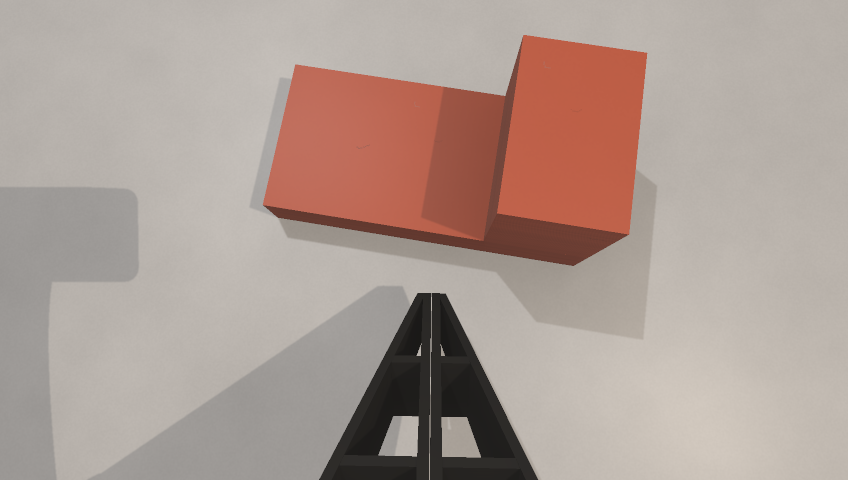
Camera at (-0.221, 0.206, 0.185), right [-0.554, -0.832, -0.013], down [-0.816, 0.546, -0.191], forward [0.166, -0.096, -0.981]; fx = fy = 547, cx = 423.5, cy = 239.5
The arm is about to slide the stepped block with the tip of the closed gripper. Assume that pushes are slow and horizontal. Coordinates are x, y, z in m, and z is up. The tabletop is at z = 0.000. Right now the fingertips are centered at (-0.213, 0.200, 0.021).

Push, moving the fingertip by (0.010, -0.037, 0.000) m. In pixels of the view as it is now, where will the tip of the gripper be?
(512, 218)

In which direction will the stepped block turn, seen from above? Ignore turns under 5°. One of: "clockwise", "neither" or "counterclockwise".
counterclockwise

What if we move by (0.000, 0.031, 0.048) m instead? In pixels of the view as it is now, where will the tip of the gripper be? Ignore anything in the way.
(305, 384)

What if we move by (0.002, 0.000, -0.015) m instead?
(427, 310)

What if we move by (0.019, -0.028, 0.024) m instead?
(478, 190)

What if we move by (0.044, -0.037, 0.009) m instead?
(452, 119)
